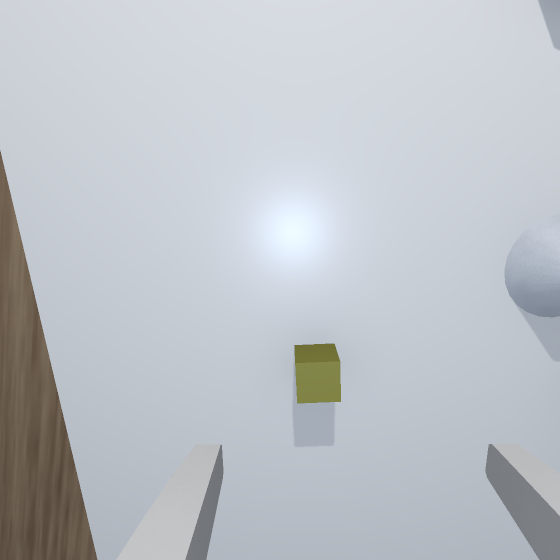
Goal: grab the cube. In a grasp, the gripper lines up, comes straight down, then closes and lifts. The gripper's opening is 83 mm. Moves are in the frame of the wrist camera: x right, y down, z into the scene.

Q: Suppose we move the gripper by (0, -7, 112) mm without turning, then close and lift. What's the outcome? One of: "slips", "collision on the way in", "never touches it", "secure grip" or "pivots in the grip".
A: secure grip
